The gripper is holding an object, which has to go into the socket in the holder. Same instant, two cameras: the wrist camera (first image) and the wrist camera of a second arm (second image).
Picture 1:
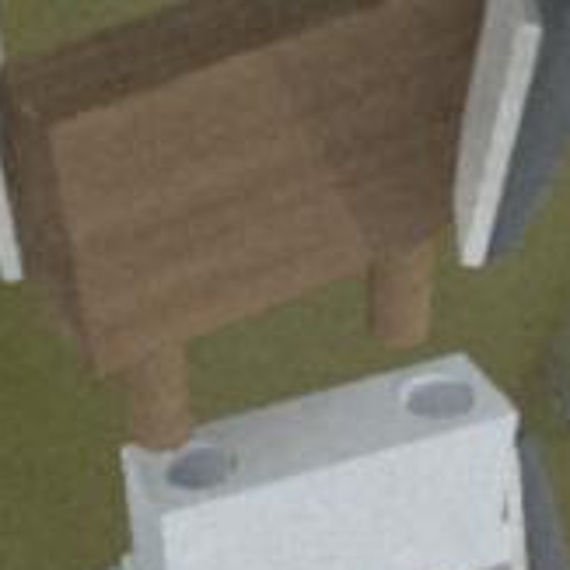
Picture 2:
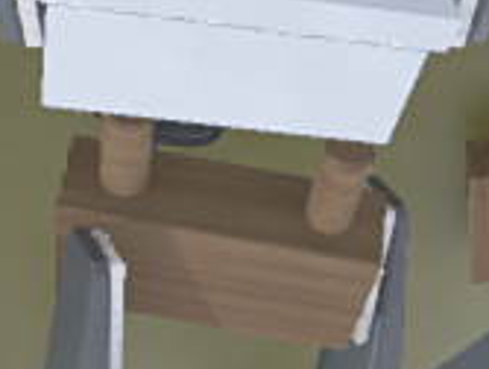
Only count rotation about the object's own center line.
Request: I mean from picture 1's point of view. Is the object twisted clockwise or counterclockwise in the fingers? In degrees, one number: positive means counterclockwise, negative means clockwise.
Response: 28

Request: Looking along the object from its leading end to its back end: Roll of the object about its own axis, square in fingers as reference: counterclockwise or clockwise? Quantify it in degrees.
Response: clockwise, 28 degrees

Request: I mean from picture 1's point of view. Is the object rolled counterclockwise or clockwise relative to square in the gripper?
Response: counterclockwise

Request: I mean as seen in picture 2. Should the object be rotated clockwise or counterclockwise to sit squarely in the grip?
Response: counterclockwise
